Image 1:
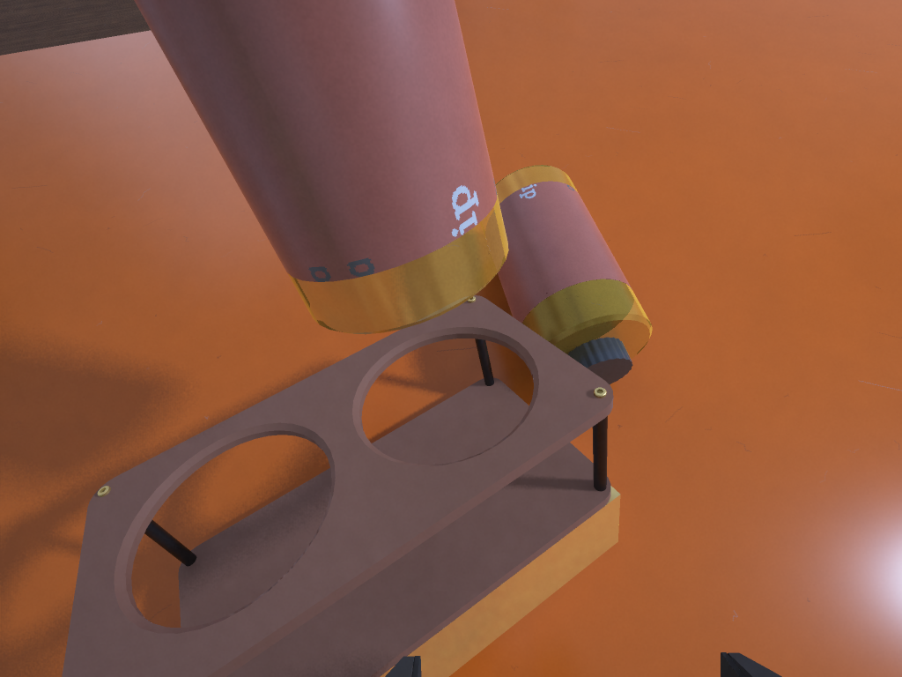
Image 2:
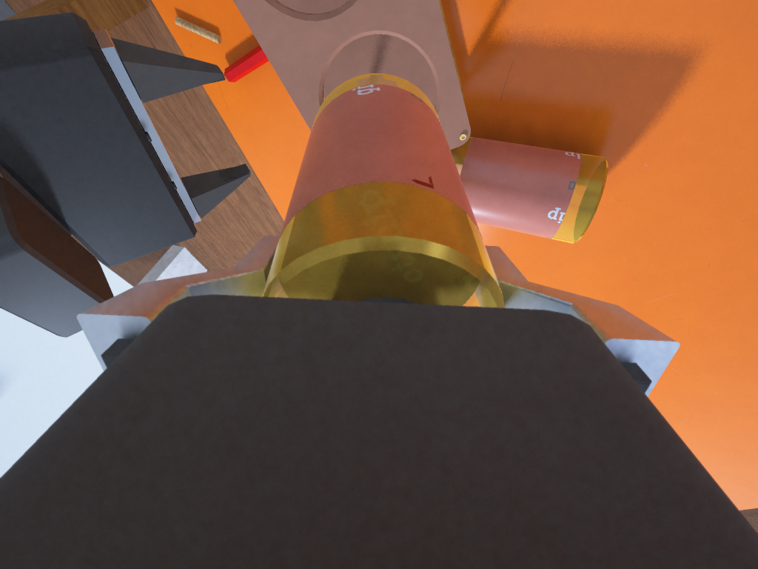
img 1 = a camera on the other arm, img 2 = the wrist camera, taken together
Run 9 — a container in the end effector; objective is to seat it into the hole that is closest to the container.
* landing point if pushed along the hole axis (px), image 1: (443, 384)
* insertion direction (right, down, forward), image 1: [0.21, 0.76, 0.62]

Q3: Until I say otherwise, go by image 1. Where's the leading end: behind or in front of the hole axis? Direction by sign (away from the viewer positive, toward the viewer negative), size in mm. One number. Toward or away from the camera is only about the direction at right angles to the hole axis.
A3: +0.5
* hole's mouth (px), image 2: (379, 103)

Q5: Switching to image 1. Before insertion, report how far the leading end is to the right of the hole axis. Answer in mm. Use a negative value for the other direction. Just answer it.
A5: +0.2
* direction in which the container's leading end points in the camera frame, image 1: [0.28, 0.77, 0.57]
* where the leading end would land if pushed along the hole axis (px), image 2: (380, 103)
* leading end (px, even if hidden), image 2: (376, 144)
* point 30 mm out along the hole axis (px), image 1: (423, 321)
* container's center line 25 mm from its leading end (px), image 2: (377, 169)

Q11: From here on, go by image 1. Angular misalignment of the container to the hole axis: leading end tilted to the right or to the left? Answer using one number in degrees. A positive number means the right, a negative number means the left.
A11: +3.2

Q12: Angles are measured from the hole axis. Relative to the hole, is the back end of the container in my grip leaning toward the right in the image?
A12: No
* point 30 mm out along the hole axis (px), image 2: (377, 127)
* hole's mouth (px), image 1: (443, 385)
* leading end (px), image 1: (409, 275)

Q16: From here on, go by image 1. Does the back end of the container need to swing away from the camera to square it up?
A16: No
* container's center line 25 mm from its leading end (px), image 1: (378, 196)
